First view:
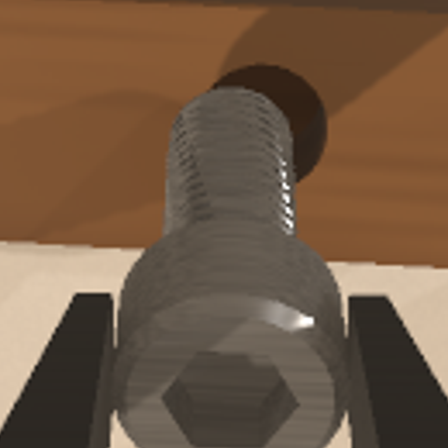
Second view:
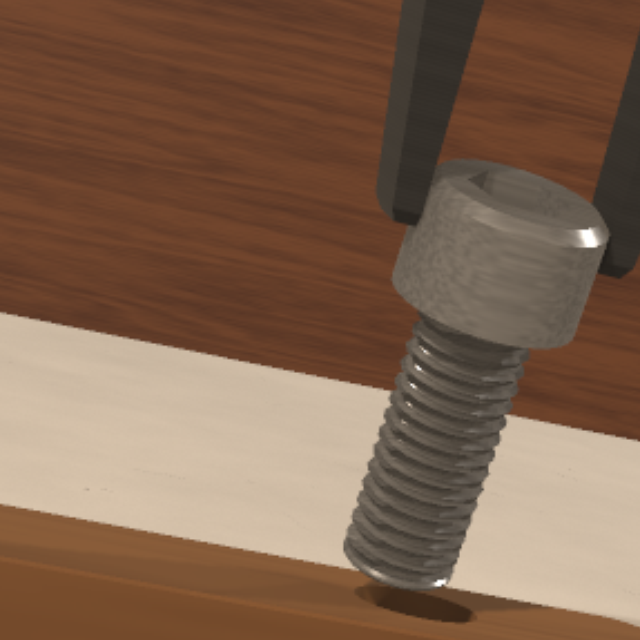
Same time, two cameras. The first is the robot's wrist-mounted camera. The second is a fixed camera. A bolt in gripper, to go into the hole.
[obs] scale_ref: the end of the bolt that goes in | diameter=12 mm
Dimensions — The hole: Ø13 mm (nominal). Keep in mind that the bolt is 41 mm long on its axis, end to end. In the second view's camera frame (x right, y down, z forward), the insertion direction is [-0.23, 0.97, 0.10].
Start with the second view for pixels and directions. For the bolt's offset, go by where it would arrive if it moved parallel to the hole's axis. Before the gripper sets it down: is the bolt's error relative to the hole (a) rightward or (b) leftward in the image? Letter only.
b
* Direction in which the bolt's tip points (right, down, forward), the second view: [-0.31, 0.88, 0.37]
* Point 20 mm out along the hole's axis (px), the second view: (459, 414)
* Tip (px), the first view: (230, 138)
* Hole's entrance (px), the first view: (261, 129)
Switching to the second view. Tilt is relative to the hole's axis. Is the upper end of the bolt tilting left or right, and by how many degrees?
Right, 5 degrees
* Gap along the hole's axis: 3.9 mm
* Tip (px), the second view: (396, 562)
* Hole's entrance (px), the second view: (415, 603)
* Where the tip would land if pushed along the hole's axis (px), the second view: (388, 599)
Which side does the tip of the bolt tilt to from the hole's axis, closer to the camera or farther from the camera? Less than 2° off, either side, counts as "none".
Farther
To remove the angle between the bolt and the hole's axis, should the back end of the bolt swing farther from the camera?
Yes
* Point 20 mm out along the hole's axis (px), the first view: (260, 180)
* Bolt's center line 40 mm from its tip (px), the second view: (517, 204)
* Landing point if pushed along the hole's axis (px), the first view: (231, 129)
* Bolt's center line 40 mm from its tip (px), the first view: (229, 393)
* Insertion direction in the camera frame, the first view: [0.09, -0.26, 0.96]
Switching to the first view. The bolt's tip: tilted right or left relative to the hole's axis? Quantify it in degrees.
Left, 1°
